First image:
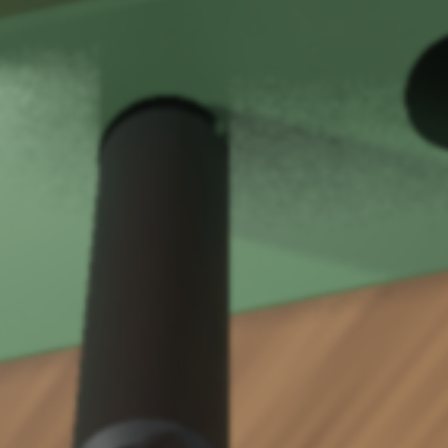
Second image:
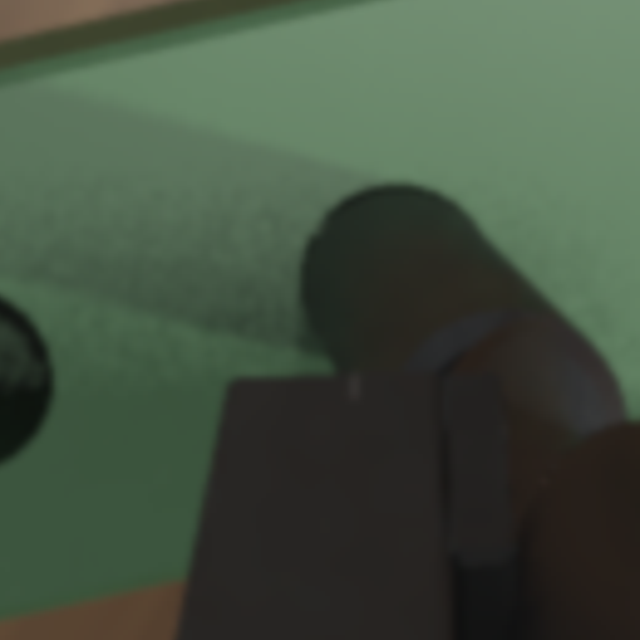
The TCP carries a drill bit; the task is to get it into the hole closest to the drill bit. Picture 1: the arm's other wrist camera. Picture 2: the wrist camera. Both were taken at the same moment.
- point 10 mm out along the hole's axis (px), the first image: (172, 205)
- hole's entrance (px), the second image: (397, 279)
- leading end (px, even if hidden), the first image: (164, 164)
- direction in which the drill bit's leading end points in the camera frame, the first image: [0.08, -0.59, 0.80]
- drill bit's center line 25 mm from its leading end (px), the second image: (441, 342)
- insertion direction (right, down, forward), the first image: [-0.02, -0.59, 0.81]
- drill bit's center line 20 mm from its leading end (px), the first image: (159, 268)
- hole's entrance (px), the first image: (163, 156)
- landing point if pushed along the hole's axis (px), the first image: (163, 156)

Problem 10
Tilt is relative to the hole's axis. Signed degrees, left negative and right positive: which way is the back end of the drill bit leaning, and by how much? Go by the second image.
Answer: +6°
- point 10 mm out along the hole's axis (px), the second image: (397, 303)
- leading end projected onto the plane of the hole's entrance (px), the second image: (397, 279)
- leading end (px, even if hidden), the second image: (397, 283)
